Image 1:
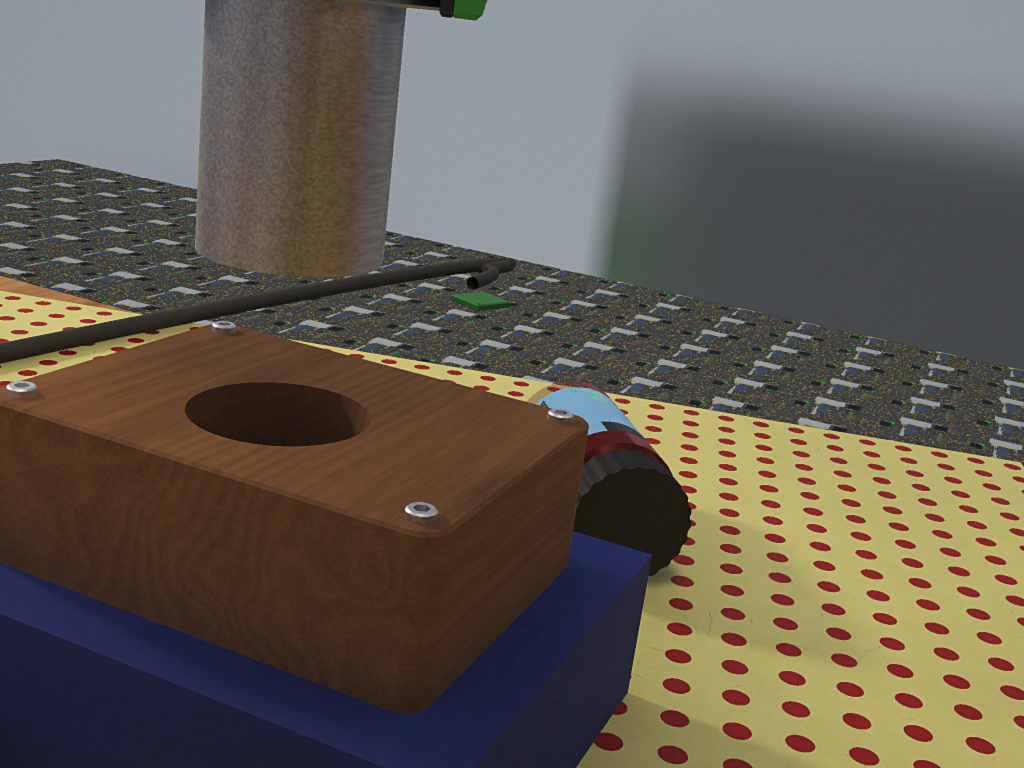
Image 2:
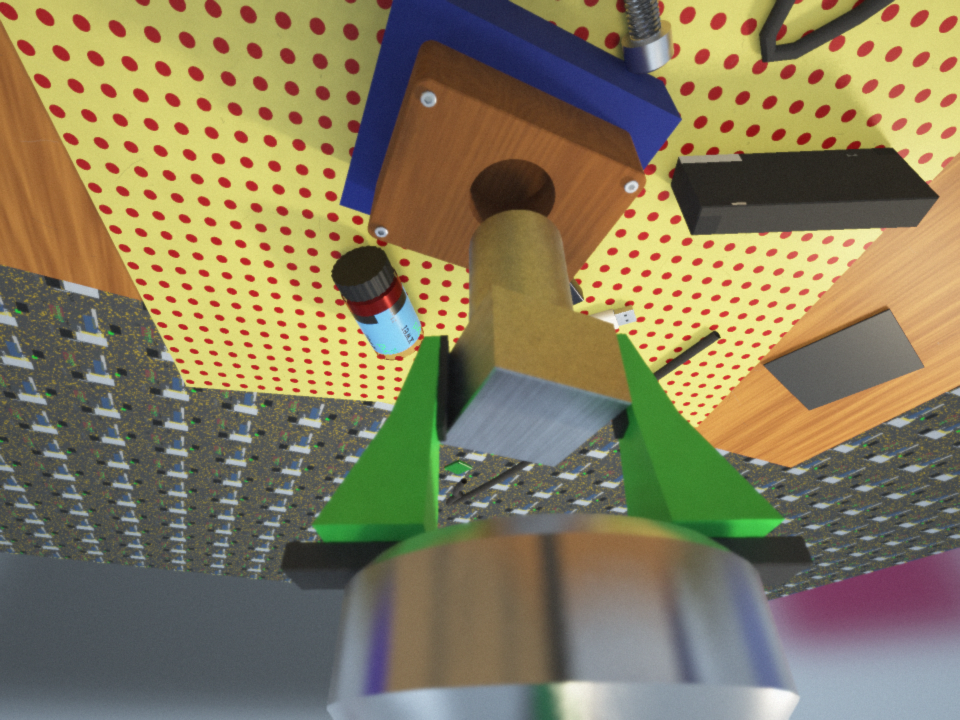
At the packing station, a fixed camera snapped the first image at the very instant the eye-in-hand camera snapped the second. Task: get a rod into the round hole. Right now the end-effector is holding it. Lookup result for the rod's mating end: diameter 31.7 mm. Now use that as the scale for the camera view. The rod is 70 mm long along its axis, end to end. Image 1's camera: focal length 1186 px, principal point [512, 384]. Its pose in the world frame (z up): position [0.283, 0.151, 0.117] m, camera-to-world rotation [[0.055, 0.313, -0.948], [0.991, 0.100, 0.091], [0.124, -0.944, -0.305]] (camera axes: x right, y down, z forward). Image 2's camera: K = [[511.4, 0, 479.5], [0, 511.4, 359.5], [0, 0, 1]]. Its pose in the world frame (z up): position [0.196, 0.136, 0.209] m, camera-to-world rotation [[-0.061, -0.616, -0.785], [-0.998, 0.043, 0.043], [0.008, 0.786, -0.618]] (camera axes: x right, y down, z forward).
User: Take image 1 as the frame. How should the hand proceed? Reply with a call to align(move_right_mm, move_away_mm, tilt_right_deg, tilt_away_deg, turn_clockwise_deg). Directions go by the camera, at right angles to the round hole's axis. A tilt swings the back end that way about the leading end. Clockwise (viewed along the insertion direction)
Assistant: align(-0.1, 0.2, 0, 0, 0)
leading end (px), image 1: [290, 253]
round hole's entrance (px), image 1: [279, 412]
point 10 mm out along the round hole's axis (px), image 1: [282, 359]
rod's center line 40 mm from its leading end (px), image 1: [306, 11]
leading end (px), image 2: [515, 249]
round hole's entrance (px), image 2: [511, 199]
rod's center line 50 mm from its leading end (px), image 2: [524, 364]
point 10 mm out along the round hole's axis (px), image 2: [513, 215]
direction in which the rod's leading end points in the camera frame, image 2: [-0.01, -0.79, 0.62]
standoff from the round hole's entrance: 29.1 mm
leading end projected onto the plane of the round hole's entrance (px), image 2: [511, 198]
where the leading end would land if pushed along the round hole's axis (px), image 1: [279, 412]
